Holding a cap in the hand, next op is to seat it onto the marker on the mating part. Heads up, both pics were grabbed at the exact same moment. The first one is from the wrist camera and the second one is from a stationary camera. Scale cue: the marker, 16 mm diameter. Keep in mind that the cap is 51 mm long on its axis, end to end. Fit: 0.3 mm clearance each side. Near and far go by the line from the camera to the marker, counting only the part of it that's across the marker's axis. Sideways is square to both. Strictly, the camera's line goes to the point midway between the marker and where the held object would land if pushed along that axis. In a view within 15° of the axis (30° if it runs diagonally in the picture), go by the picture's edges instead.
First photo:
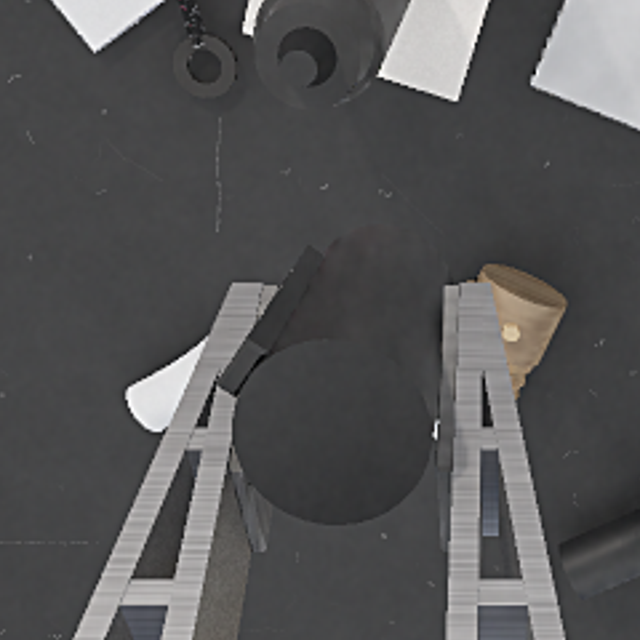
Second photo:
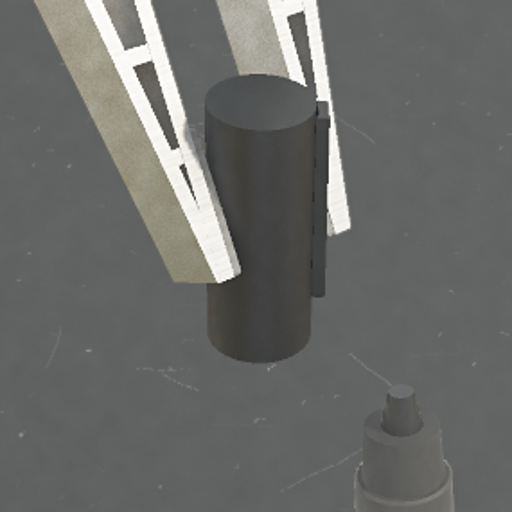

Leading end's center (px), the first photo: (382, 294)
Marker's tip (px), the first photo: (298, 68)
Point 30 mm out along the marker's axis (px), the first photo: (255, 127)
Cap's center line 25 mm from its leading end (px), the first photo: (362, 351)
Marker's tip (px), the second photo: (401, 391)
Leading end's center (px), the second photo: (259, 332)
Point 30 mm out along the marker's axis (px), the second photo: (397, 251)
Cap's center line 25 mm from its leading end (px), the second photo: (260, 224)
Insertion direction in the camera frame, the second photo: [-0.04, 0.84, 0.54]
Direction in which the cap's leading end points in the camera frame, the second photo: [-0.12, 0.79, 0.60]
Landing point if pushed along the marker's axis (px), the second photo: (260, 346)
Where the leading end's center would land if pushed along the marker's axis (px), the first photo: (384, 285)

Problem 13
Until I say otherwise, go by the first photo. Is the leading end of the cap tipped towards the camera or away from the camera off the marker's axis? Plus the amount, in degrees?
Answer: 6° away

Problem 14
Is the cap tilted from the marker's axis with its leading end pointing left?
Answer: No

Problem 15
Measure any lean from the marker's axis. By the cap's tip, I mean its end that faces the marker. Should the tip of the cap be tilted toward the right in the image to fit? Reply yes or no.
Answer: no

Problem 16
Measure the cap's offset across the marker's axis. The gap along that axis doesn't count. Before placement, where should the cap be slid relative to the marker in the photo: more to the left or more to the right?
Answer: It should be slid more to the left.

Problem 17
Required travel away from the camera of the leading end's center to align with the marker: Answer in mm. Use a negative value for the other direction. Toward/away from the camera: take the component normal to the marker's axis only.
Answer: -23.2

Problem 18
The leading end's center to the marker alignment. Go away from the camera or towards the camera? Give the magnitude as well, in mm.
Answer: 23.2 mm towards

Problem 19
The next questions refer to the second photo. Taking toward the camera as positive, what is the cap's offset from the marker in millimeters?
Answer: -18.0 mm

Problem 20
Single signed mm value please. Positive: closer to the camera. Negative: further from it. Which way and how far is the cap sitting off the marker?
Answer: -18.0
